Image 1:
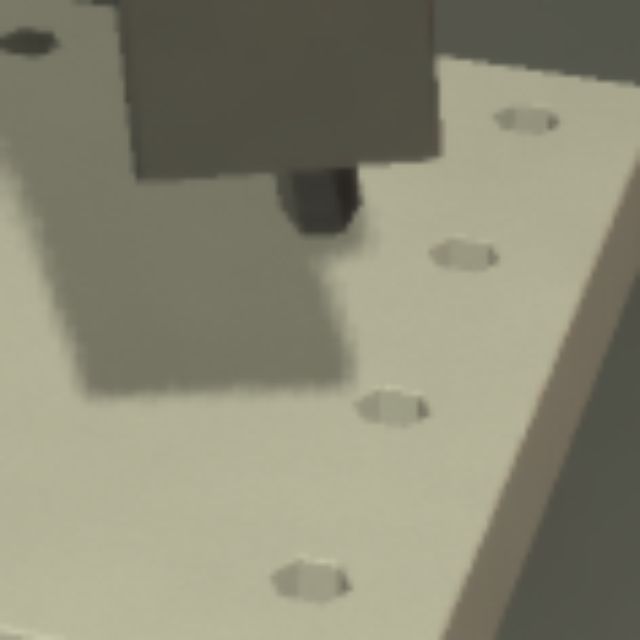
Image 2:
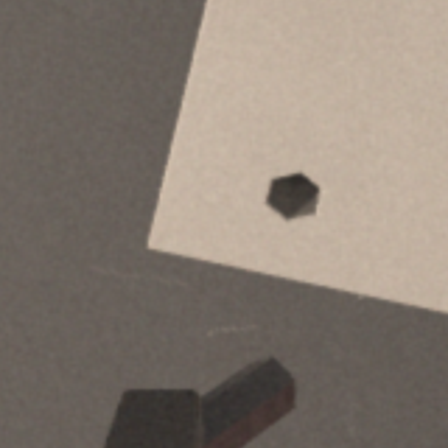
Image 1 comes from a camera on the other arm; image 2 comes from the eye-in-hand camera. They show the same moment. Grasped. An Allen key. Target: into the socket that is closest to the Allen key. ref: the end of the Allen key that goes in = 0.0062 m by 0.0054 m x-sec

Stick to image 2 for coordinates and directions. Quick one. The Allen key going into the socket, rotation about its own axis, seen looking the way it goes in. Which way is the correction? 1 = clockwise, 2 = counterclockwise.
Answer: 1
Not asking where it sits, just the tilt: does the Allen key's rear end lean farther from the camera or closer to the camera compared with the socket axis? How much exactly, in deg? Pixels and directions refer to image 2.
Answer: closer, 4°
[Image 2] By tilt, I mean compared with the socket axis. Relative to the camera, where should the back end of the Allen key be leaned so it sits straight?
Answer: Away from the camera
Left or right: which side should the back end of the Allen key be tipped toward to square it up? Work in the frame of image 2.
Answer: Right
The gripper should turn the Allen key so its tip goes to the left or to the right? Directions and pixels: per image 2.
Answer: So the tip goes to the left.
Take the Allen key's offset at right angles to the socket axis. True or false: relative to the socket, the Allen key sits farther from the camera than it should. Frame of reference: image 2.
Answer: False
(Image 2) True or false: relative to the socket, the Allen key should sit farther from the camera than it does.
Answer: True
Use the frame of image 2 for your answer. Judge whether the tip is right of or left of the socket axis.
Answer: right
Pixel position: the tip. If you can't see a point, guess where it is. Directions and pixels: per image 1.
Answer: (321, 207)
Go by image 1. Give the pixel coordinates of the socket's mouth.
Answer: (311, 579)
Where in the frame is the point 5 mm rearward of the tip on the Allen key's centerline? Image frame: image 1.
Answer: (316, 174)
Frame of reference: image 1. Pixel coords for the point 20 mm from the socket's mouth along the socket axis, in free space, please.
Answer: (324, 364)
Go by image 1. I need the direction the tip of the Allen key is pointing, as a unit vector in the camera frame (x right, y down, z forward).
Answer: [0.21, 0.49, 0.85]
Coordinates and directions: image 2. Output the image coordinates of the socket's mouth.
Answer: (294, 197)
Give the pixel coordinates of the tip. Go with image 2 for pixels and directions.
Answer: (275, 383)
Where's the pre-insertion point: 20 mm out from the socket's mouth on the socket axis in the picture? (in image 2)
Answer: (279, 305)
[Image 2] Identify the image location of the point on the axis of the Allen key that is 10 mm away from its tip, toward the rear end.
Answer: (209, 431)
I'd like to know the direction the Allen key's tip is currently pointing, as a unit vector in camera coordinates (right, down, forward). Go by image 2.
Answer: [0.52, -0.20, 0.83]
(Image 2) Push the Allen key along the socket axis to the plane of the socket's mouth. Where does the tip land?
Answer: (301, 190)
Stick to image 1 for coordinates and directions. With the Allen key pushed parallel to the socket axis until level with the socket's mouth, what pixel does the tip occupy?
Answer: (298, 573)
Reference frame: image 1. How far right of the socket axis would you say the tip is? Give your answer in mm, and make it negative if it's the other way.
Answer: -1.0
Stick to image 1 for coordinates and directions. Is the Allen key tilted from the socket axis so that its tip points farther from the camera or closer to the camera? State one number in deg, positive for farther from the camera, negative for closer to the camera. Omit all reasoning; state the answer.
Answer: +33
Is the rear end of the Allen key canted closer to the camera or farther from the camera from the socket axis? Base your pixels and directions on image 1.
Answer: closer
